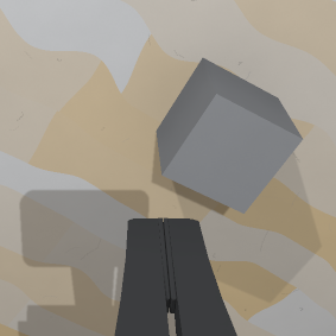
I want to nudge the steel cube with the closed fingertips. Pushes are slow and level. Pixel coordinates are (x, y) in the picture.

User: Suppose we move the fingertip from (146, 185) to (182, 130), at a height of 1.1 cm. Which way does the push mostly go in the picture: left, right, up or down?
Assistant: up

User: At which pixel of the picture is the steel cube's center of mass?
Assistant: (223, 134)

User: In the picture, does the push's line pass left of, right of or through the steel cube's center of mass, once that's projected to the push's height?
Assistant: Left of it

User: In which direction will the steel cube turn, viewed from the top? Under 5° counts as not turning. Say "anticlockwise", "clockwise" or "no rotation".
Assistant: clockwise
